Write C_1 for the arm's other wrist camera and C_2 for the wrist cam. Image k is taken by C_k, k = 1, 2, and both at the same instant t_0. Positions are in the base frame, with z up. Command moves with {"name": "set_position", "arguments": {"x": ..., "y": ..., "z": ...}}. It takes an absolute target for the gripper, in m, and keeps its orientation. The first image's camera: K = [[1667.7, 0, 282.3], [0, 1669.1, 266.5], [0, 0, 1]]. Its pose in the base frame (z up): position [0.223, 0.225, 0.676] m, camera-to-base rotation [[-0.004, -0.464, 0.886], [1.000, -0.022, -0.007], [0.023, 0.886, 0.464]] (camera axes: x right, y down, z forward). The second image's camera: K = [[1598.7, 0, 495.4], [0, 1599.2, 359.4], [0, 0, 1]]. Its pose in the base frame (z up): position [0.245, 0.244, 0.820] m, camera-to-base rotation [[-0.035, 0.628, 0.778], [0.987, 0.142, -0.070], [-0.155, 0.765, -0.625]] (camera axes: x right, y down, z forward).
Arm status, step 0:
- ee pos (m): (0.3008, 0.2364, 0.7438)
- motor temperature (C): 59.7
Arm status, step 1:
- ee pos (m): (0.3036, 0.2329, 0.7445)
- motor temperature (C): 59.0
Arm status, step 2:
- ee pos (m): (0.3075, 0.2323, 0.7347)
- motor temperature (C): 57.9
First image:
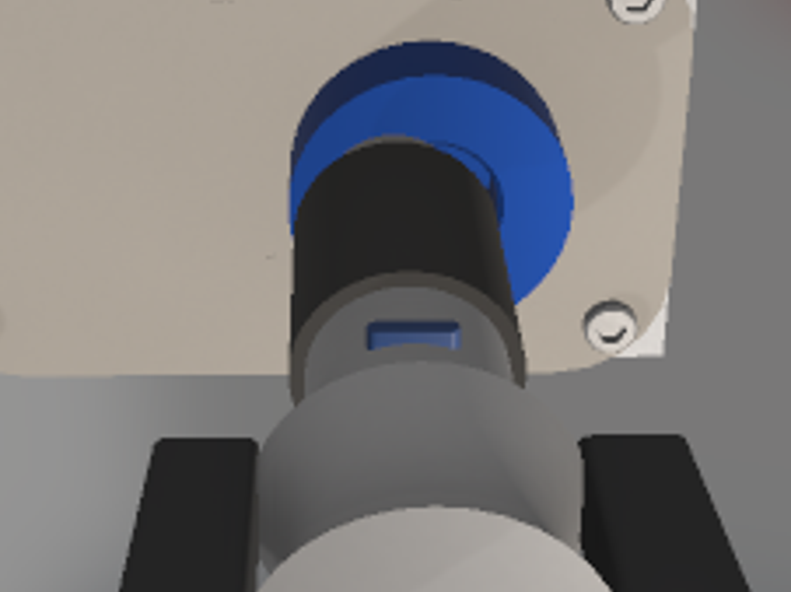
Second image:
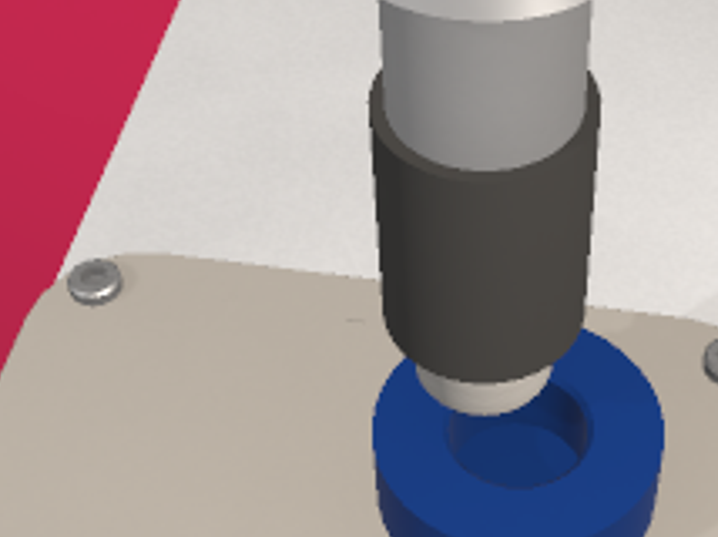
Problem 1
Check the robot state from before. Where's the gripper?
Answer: (0.3075, 0.2323, 0.7347)

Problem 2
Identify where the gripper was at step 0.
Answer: (0.3008, 0.2364, 0.7438)

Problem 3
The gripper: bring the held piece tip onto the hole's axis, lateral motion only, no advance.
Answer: {"name": "set_position", "arguments": {"x": 0.3074, "y": 0.2358, "z": 0.7379}}
